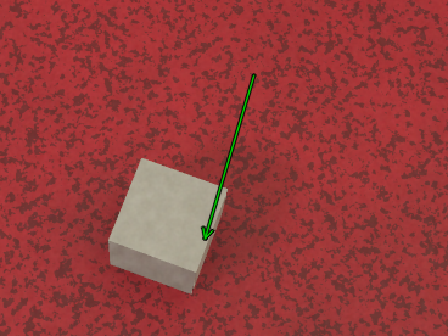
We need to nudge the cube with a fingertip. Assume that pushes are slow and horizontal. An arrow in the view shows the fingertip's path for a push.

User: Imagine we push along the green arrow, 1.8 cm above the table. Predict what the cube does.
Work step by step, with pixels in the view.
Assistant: The push goes from (254, 75) to (205, 238).
In the view, it goes mostly down.
The center of mass is at (167, 227). Projected to the push's height, it's at (167, 221).
The push's line passes right of the center of mass.
Pushing down, right of the center of mass, turns it clockwise.
Answer: It slides, and turns clockwise by about 50° (seen from above).
